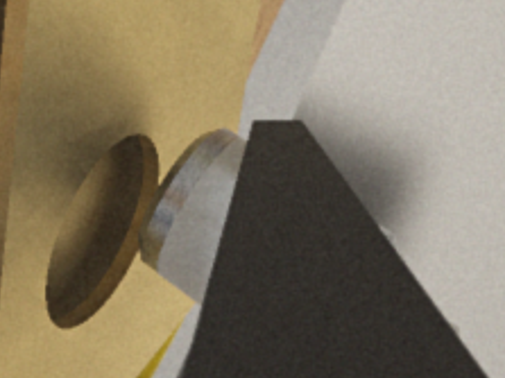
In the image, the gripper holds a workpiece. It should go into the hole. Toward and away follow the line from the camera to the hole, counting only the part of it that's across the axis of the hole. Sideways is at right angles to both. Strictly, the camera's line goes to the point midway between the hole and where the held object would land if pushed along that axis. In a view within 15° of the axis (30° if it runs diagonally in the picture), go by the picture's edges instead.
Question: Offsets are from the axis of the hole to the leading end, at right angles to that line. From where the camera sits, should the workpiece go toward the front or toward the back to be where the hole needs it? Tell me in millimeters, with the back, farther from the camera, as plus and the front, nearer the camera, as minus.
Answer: -5 mm
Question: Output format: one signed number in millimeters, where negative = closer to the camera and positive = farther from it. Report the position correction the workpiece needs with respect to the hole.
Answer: -5
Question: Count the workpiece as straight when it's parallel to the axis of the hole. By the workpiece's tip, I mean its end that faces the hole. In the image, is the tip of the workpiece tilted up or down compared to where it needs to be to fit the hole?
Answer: up
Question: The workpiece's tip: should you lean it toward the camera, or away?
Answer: away
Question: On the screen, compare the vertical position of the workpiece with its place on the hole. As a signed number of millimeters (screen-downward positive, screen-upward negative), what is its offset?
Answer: -10 mm
